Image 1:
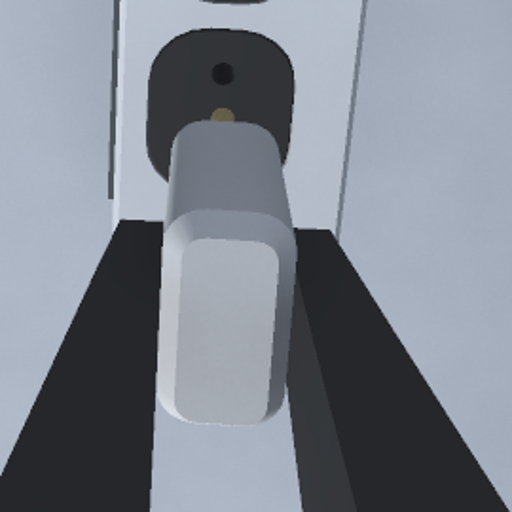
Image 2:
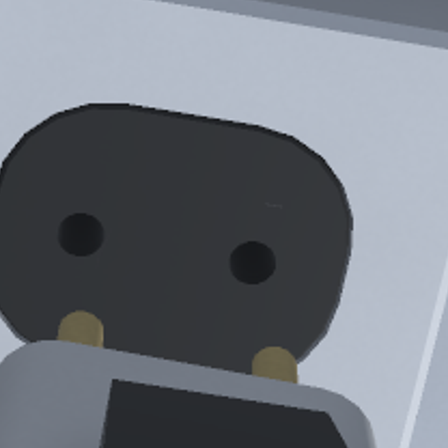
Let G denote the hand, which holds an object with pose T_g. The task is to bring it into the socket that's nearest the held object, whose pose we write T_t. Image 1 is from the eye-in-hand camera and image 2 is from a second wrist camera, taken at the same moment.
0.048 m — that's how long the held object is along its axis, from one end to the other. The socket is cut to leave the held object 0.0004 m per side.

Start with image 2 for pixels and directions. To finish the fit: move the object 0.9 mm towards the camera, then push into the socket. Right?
Not yet. Swing the object's back end 3 degrees right, pivoting on its tip. Then make that move, and guide it straight in.
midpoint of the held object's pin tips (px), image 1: [219, 163]
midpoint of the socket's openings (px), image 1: [220, 114]
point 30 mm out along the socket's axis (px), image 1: [226, 191]
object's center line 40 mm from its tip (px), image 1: [224, 295]
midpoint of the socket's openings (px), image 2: [166, 248]
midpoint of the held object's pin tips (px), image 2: [177, 346]
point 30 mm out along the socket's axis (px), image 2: [176, 399]
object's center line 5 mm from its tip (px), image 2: [176, 374]
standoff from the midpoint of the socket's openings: 19.1 mm
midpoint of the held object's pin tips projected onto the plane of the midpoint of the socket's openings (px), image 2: [171, 256]
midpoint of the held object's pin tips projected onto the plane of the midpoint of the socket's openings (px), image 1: [216, 116]
